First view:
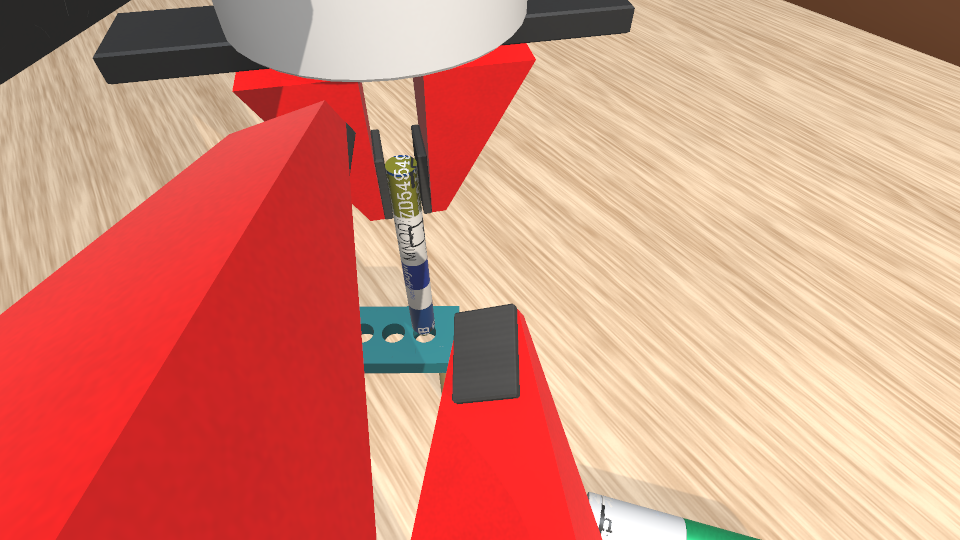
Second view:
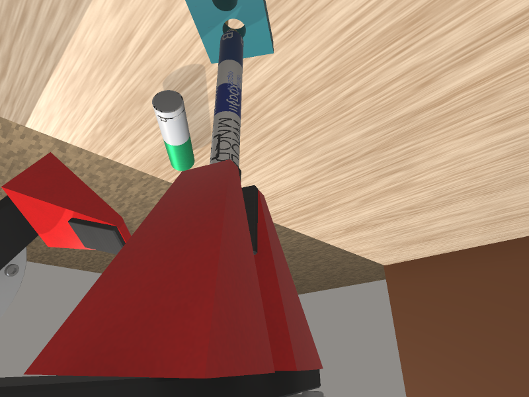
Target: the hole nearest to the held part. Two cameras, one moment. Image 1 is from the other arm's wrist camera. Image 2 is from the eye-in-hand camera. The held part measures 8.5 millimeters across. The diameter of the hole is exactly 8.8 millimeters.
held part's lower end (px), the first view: [424, 332]
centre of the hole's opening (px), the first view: [424, 332]
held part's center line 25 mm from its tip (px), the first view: [418, 289]
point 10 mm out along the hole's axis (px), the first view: [422, 316]
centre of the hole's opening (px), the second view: [234, 30]
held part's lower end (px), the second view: [232, 32]
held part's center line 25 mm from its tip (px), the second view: [229, 81]
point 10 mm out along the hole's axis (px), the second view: [233, 48]
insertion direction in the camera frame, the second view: [0.00, -0.89, 0.45]
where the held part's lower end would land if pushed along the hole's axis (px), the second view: [232, 30]
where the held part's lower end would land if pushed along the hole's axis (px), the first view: [424, 334]
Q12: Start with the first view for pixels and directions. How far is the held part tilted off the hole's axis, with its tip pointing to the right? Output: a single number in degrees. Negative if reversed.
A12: 0
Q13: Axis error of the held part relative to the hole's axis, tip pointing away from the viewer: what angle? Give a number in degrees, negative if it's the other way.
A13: 0
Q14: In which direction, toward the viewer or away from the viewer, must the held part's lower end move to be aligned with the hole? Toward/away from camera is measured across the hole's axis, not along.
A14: away
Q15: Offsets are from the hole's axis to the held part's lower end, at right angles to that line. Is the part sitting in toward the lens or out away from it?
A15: in
